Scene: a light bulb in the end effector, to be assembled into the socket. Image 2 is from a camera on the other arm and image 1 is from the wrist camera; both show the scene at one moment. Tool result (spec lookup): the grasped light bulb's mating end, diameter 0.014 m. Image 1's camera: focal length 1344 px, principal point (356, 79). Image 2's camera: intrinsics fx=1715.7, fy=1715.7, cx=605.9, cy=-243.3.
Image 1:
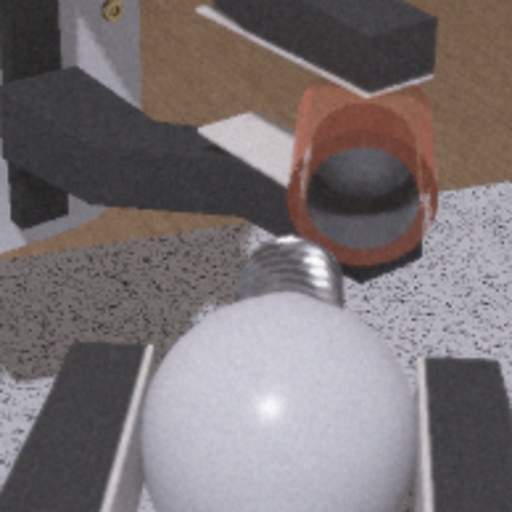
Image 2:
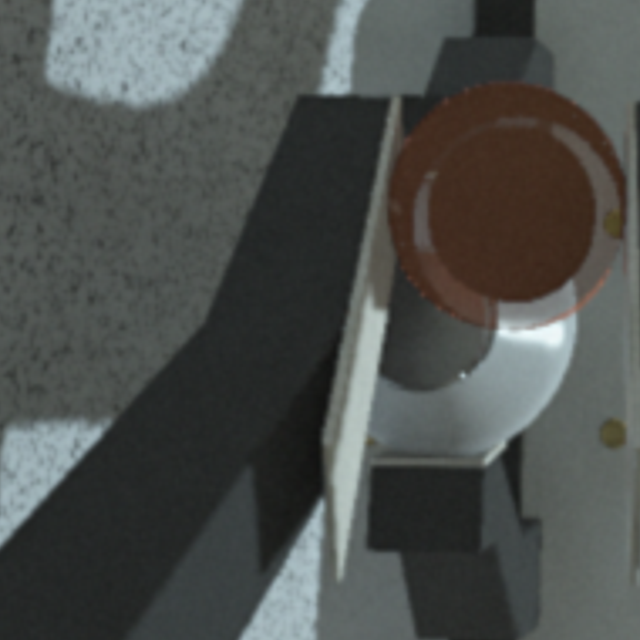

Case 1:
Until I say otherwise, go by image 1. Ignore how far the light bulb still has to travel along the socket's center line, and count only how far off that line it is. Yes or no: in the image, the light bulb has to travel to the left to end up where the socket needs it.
No
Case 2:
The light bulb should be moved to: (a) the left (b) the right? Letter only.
b
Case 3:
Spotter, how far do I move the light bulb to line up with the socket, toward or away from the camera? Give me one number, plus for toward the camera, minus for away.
+9.6 mm
